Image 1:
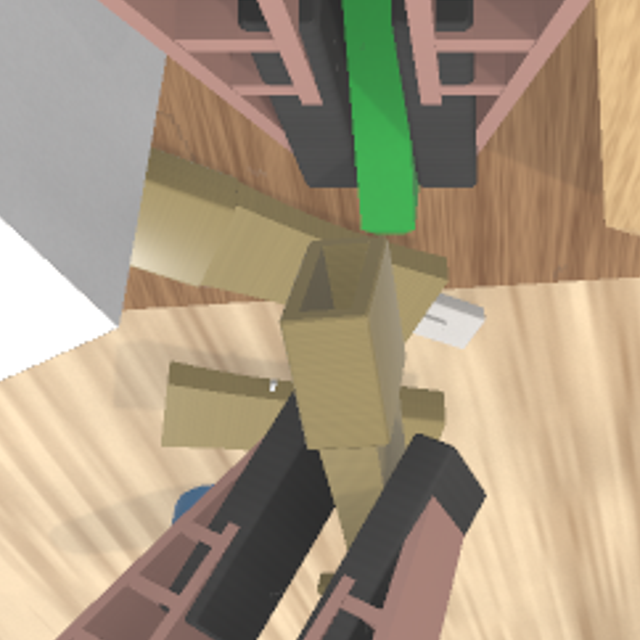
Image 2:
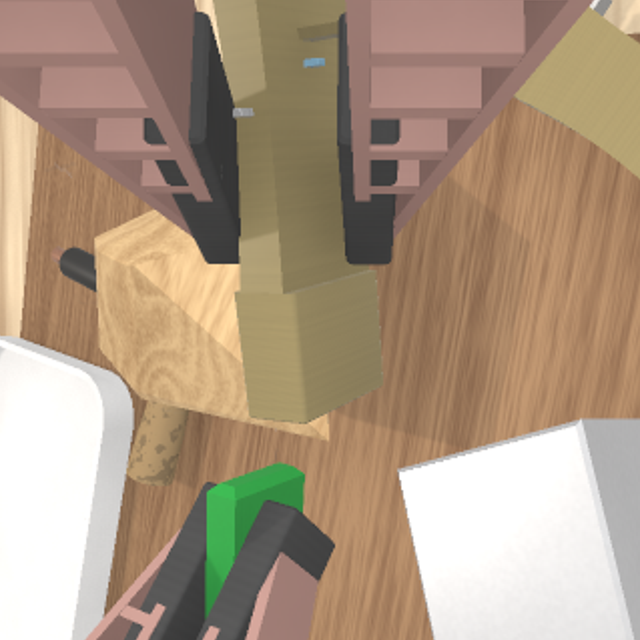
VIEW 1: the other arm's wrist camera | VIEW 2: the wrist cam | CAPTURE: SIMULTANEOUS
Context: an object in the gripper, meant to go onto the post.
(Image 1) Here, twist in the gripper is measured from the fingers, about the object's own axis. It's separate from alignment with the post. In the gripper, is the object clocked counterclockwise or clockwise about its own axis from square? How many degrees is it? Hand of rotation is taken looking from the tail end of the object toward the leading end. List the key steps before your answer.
Across its leading end, its midline runs from (294, 278) to (378, 272)
Square in the fingers, that would run from (303, 268) to (369, 283)
So it's rolled about 31° clockwise
Answer: Clockwise, 31°

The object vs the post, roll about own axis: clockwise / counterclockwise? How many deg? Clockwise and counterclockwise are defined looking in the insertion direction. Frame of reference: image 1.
Counterclockwise, 2°

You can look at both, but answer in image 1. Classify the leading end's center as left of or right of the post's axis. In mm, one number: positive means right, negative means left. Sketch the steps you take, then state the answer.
Leading end at (336, 275), post at (394, 201)
Gap along the axis ≈ 12.8 mm
Pushed straight on, it lands at (326, 183)
Its miss has a component of 65.7 px left
Scale that way ≈ 8.61 px/mm
Offset = 65.7 / 8.61 = 7.6 mm
Answer: -7.6

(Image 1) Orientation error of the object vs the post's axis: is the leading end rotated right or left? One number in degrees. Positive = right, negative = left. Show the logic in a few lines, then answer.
Leading end at (336, 275)
30 mm back along its center line: (372, 467)
If it were straight, that would be at (354, 453)
The difference has a component of 16.6 px right
At about 7.11 px/mm, that's 16.6 / 7.11 = 2.3 mm
Its tail end leans asin(2.3 / 30) = 4° that way, so its leading end points left
Answer: -4

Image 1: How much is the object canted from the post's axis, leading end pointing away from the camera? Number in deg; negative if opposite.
7

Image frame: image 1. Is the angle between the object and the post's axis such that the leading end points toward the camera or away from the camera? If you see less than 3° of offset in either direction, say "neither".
Away

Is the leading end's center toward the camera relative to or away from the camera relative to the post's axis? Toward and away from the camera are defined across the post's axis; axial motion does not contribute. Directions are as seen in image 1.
Away

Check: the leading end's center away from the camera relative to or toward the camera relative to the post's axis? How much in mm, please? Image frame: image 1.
Away, 5.3 mm
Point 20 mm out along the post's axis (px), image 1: (402, 342)
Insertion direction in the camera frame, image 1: [0.00, -0.76, -0.64]
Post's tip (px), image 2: (258, 474)
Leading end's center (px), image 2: (319, 401)
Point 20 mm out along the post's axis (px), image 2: (261, 350)
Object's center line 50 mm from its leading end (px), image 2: (287, 48)
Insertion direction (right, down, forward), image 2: [-0.06, 0.95, 0.29]
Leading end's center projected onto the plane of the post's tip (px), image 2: (315, 479)
